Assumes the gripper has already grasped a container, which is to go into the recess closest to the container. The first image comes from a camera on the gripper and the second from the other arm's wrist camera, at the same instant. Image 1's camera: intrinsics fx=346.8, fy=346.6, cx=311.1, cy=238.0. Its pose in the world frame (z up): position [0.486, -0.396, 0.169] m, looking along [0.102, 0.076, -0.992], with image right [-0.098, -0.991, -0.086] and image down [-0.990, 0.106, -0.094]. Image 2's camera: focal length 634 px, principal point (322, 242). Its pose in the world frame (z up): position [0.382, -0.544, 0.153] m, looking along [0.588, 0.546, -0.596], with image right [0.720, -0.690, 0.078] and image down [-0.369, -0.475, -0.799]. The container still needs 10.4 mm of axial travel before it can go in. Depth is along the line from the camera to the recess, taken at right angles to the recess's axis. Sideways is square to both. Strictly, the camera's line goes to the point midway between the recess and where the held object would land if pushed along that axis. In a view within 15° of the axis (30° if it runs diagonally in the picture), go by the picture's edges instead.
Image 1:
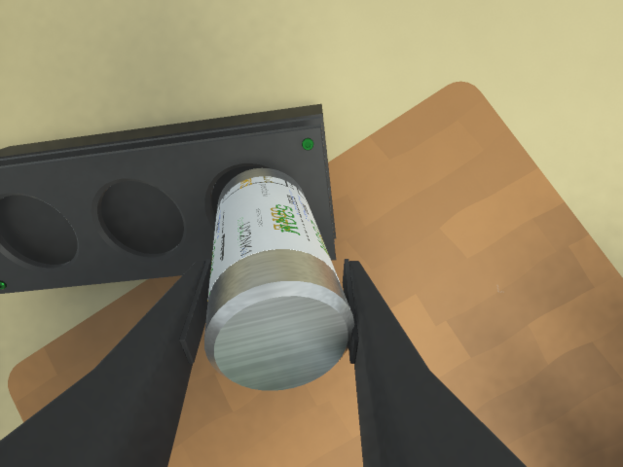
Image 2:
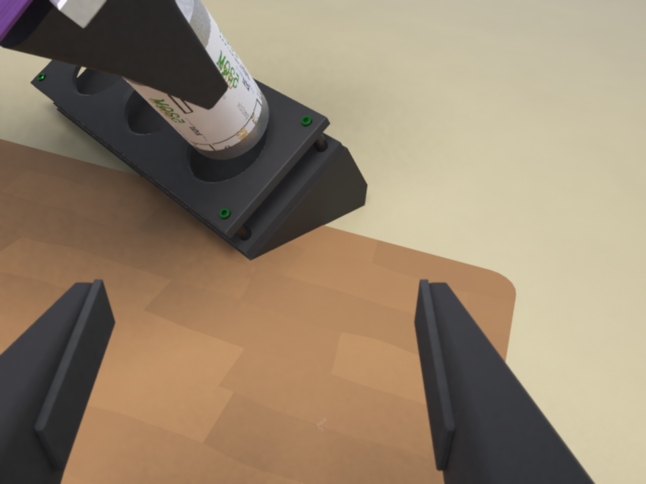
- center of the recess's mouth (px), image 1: (252, 210)
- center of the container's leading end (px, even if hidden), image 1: (262, 207)
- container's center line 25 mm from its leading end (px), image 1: (267, 243)
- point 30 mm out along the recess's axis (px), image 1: (237, 247)
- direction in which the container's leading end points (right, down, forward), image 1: [-0.18, -0.51, 0.84]
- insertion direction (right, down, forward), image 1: [0.02, -0.48, 0.87]
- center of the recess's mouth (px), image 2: (223, 141)
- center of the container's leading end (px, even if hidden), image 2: (230, 122)
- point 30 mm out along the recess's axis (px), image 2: (183, 91)
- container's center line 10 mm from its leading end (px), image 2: (219, 109)
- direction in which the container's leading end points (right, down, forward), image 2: [0.25, 0.30, 0.92]
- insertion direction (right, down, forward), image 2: [0.34, 0.45, 0.82]
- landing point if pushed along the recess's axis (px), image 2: (242, 138)
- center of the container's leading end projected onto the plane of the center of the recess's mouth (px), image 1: (266, 197)

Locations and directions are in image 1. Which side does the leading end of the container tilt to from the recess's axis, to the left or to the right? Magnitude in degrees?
12° left

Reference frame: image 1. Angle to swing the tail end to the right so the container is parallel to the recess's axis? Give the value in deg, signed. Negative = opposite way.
-12

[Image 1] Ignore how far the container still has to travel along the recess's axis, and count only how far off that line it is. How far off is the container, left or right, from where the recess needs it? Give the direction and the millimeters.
3.3 mm right

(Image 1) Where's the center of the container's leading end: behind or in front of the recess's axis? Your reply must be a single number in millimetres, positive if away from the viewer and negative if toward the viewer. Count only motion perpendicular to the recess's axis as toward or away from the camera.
-7.5

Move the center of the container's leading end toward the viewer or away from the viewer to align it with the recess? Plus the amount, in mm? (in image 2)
5.2 mm away

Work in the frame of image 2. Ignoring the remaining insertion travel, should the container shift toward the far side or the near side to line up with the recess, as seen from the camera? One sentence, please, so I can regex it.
It should shift toward the far side.
